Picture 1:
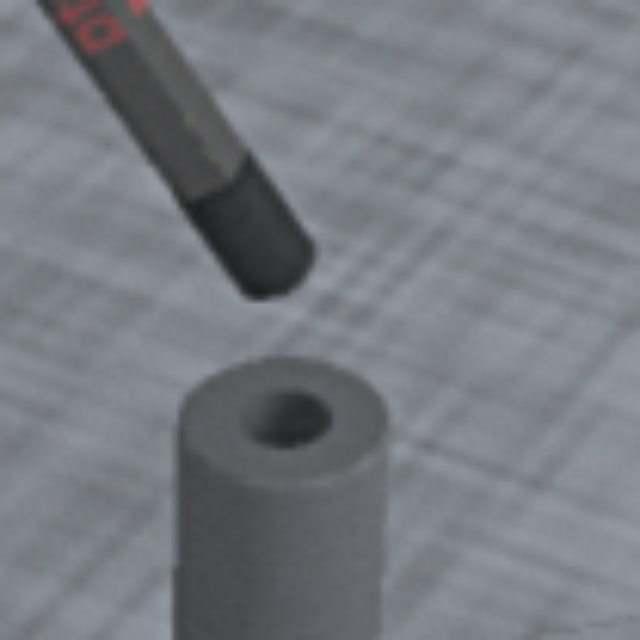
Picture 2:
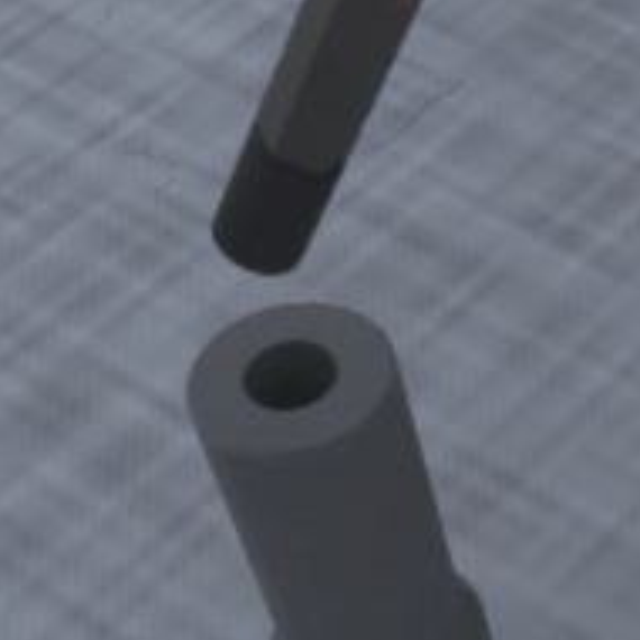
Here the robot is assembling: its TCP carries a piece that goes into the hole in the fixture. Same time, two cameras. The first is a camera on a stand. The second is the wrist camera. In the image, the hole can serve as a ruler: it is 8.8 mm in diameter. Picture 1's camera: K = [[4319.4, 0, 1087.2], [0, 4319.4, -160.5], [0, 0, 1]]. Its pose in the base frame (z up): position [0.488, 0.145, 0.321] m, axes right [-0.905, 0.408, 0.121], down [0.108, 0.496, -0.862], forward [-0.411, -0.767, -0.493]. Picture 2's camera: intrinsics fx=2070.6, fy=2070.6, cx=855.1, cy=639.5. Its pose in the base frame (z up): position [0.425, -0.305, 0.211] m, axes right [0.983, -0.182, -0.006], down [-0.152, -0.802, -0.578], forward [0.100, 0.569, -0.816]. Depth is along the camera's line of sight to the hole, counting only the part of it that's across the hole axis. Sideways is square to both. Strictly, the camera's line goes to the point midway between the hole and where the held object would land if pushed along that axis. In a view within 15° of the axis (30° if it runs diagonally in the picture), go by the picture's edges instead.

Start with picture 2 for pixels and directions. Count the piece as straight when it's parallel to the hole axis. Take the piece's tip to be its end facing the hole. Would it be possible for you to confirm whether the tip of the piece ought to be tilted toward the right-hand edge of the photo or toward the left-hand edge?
It ought to be tilted toward the right-hand edge.
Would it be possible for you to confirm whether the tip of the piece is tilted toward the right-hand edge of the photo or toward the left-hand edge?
It is tilted toward the left-hand edge.
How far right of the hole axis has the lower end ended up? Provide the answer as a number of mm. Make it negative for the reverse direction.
0.6
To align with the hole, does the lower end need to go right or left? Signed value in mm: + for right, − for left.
-0.6
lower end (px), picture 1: x=282, y=275
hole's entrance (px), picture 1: x=284, y=418
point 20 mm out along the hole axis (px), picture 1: x=291, y=242
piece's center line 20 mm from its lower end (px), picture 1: x=175, y=121
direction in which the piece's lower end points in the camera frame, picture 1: [0.37, 0.74, 0.57]
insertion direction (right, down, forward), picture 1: [-0.12, 0.86, 0.49]
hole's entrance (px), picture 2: x=290, y=375
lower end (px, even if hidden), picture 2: x=254, y=246
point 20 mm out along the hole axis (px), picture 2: x=236, y=214
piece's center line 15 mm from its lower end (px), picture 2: x=307, y=127
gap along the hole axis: 16.3 mm
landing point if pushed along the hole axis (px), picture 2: x=297, y=375
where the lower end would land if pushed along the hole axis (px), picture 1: x=277, y=418
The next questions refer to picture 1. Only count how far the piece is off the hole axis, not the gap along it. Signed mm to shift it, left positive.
-0.7 mm
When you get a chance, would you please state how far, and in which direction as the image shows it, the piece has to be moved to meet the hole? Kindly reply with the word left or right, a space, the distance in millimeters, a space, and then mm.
right 0.7 mm
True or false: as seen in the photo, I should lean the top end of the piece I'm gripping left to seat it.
False
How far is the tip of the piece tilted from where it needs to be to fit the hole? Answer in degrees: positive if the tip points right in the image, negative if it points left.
+29°
